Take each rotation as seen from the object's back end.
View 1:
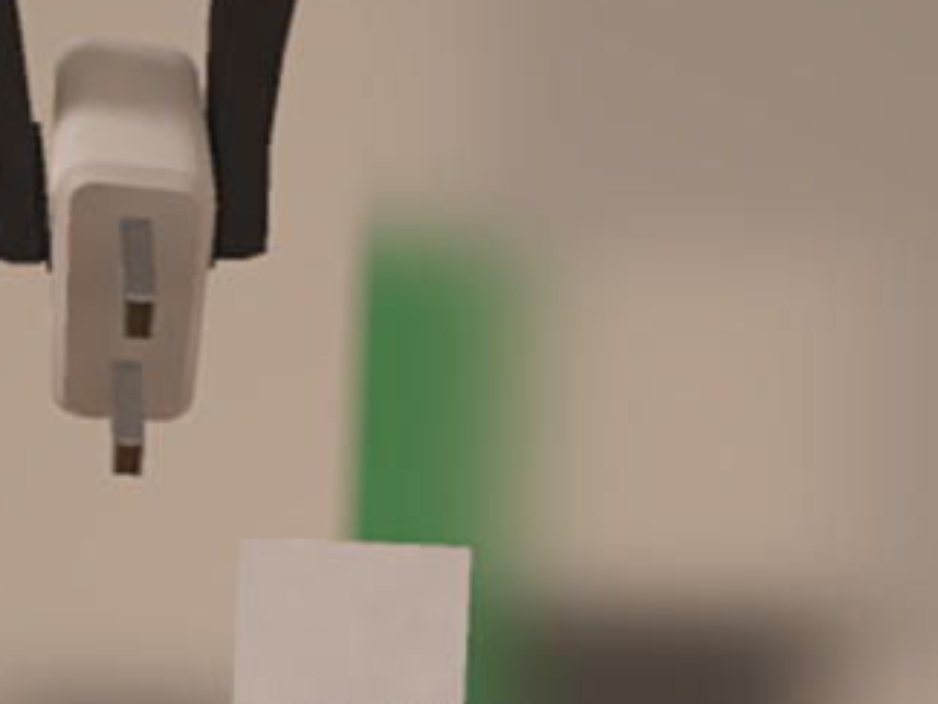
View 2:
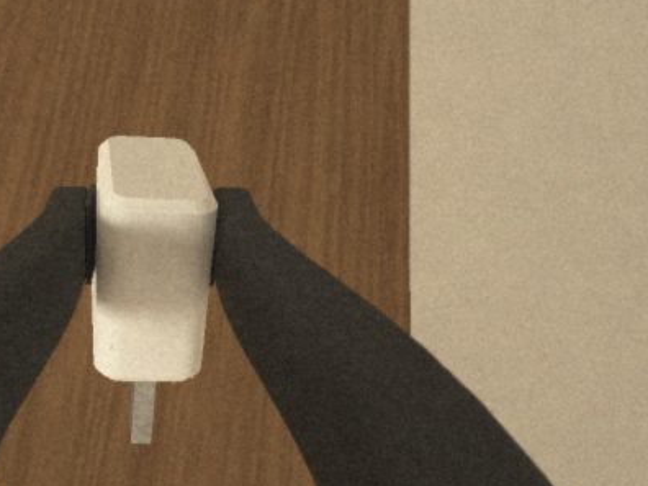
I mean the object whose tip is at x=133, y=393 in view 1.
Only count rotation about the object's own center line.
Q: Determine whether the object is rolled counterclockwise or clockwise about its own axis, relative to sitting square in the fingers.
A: Counterclockwise
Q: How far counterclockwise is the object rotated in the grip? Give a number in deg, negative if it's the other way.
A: 5
